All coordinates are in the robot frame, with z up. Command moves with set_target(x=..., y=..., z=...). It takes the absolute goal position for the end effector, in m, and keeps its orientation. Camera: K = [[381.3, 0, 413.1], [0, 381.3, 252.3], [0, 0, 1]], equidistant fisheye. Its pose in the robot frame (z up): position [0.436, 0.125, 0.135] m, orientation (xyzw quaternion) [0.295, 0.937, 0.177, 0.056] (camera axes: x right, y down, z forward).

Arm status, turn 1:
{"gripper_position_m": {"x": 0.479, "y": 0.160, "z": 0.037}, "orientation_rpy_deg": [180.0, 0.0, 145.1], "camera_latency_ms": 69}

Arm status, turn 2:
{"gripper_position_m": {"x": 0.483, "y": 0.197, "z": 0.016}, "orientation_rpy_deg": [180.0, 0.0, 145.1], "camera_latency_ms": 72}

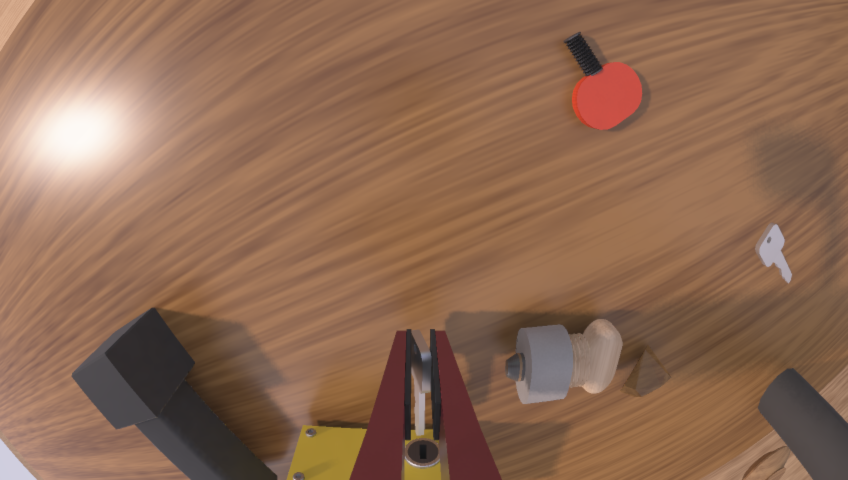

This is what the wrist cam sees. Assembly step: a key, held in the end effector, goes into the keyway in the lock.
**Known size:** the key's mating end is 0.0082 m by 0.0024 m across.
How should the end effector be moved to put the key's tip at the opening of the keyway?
set_target(x=0.489, y=0.209, z=0.016)
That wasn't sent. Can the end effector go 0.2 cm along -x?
set_target(x=0.481, y=0.197, z=0.016)
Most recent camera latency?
72 ms
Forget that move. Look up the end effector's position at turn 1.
{"x": 0.479, "y": 0.160, "z": 0.037}
